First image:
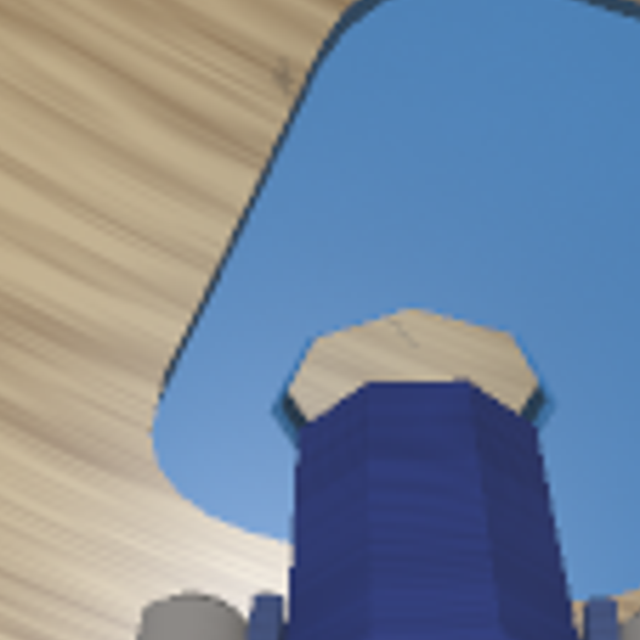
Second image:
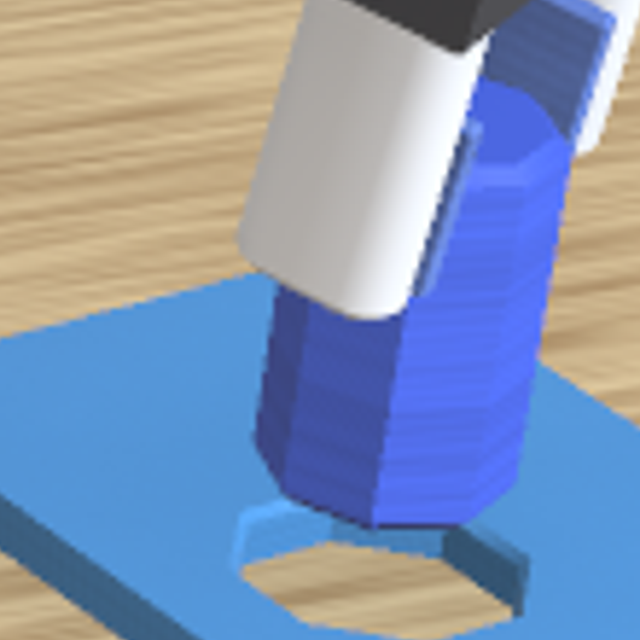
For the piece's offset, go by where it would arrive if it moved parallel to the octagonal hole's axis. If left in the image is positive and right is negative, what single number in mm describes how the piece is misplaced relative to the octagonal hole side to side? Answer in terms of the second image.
+1 mm
